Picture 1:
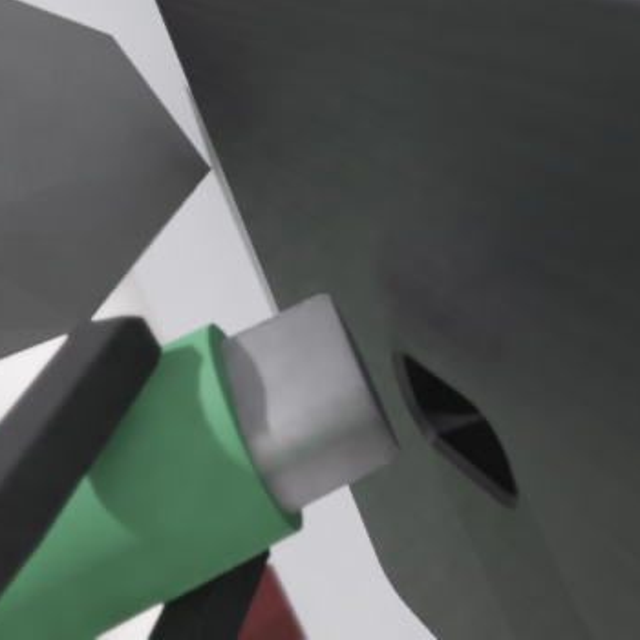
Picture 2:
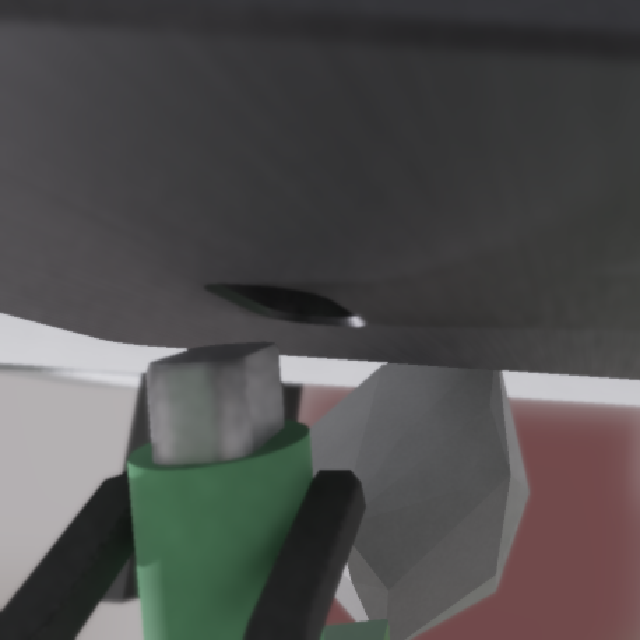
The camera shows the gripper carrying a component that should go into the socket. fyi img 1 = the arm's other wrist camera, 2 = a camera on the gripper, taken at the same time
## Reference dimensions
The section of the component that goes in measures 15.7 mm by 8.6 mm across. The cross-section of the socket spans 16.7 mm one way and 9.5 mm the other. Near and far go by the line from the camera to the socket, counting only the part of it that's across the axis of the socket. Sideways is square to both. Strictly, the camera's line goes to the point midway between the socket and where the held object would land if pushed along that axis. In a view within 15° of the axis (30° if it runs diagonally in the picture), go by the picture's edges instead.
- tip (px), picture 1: (364, 370)
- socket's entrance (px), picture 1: (451, 426)
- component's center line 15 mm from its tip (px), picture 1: (174, 463)
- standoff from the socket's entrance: 4 mm
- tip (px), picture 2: (217, 352)
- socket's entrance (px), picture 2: (291, 307)
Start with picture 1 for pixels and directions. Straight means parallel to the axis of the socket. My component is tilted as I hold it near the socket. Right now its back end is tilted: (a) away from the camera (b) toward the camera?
a
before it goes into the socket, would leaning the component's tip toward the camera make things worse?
yes
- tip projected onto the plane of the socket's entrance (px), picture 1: (412, 342)
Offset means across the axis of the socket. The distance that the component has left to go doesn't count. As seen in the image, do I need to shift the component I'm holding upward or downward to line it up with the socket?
downward
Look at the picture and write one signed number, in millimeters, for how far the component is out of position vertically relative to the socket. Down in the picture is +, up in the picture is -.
-8 mm
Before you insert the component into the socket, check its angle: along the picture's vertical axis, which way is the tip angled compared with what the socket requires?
Down
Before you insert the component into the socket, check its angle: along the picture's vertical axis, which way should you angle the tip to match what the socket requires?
Up
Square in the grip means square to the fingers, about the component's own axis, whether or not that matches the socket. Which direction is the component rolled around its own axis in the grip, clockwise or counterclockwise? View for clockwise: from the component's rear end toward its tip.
clockwise
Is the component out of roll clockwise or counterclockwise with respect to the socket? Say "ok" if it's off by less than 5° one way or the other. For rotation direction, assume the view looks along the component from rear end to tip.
clockwise
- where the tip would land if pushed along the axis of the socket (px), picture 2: (225, 307)
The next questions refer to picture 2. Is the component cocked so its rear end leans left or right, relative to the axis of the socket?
right
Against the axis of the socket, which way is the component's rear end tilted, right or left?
right
